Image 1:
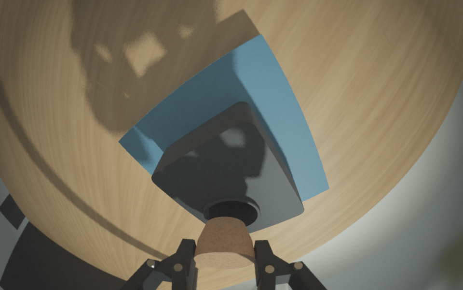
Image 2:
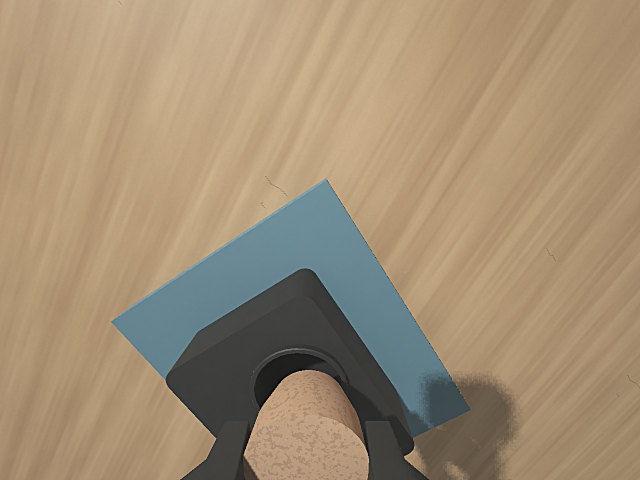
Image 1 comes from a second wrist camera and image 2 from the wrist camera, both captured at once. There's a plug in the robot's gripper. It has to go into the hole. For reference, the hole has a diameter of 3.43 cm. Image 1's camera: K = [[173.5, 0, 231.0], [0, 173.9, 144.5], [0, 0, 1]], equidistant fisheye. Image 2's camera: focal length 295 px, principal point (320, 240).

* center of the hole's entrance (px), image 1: (232, 216)
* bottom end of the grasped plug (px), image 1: (225, 226)
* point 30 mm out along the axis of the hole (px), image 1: (232, 258)
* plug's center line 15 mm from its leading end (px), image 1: (224, 247)
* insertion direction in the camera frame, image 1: [0.00, -0.54, 0.84]
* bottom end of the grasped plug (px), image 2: (309, 401)
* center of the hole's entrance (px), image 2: (298, 391)
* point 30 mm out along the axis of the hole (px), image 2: (291, 471)
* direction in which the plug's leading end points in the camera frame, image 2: [0.00, -0.23, 0.97]
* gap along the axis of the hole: 6.7 mm
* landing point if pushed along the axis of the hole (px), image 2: (309, 387)
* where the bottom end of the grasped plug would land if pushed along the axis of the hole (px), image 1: (225, 218)

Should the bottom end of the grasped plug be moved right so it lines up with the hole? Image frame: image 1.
yes

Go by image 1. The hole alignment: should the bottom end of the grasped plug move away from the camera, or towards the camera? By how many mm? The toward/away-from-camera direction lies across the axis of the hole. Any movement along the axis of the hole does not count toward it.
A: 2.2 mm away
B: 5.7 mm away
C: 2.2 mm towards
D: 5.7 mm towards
C

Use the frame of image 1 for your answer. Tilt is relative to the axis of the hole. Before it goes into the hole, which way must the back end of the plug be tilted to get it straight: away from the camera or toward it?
The back end must be tilted 2° toward the camera.
